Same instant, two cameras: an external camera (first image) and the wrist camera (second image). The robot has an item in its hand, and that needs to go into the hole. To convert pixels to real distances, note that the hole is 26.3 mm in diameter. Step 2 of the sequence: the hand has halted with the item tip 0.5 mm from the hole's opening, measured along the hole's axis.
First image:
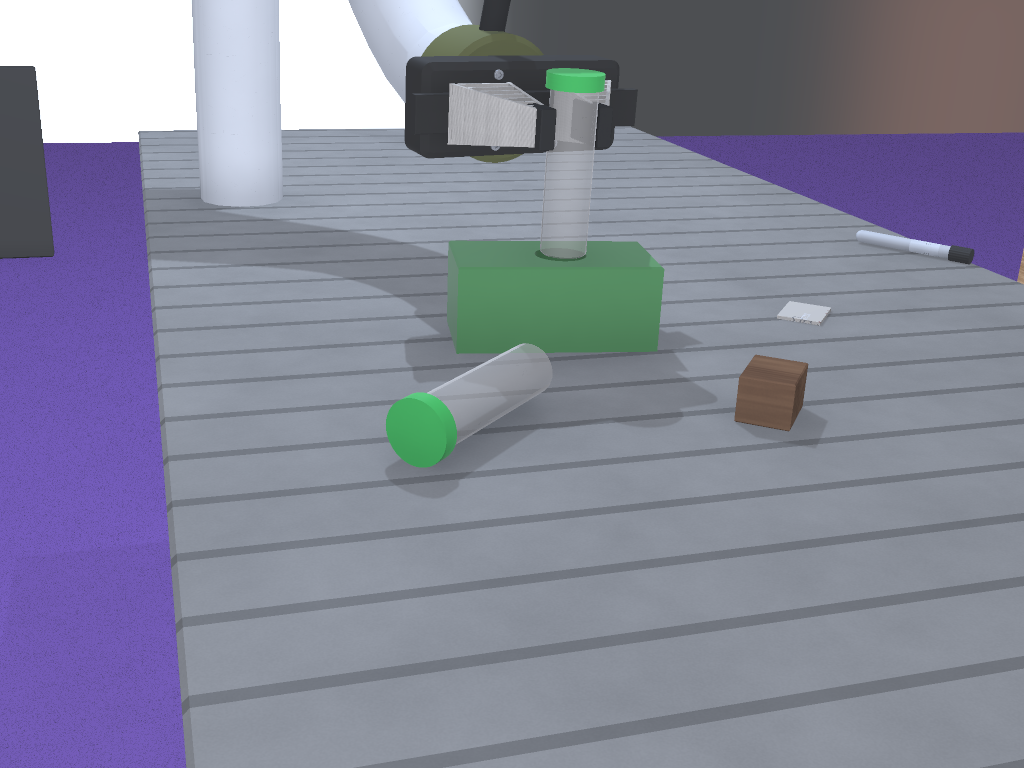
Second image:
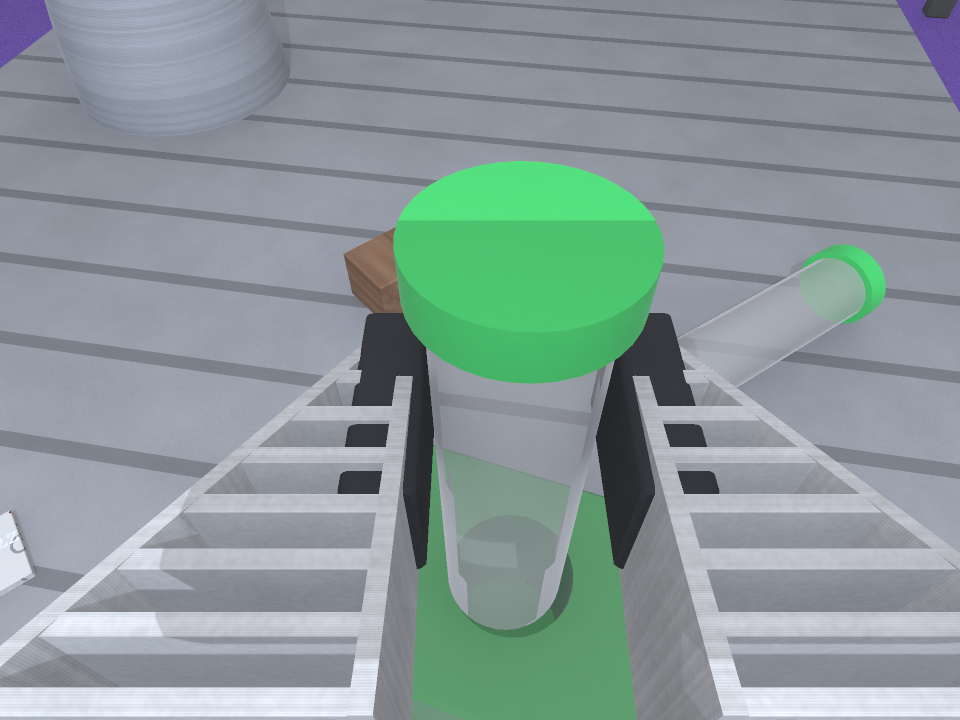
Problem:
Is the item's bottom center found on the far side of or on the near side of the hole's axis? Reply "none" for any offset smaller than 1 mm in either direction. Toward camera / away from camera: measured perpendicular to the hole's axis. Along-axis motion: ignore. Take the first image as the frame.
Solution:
far side
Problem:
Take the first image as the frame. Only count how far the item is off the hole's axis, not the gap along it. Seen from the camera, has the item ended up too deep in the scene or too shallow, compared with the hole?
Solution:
Too deep
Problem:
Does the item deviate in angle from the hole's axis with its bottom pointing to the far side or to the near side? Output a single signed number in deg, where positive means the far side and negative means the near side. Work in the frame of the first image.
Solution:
+1.8
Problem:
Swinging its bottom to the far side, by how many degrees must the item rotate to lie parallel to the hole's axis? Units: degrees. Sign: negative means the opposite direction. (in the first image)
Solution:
-1.8
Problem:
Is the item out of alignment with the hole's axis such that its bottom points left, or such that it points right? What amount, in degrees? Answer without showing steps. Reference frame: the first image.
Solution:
left, 1.0°
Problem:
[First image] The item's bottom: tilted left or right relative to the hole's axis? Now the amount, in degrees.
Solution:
left, 1.0°
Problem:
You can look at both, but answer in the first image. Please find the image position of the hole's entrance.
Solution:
(560, 254)
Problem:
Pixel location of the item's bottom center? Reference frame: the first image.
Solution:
(562, 252)
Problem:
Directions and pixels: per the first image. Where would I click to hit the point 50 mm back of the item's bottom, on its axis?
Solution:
(570, 154)
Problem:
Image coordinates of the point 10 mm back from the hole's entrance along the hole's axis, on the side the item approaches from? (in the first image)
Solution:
(561, 235)
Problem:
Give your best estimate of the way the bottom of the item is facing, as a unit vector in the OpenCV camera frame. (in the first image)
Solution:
[-0.05, 0.92, 0.39]
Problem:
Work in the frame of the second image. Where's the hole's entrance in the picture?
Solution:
(511, 572)
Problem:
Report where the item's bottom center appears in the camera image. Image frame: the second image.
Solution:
(503, 574)
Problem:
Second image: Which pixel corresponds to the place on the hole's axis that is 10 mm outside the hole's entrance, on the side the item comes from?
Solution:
(513, 554)
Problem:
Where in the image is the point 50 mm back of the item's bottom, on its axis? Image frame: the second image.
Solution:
(513, 442)
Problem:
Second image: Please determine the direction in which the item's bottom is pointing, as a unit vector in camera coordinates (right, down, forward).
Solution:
[0.00, 0.65, 0.76]
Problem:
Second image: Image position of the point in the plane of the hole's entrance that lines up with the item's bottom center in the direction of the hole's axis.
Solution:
(503, 574)
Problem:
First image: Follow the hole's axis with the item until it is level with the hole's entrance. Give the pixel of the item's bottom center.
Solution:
(562, 254)
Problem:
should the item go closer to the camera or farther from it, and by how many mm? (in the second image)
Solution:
farther from the camera, 1 mm
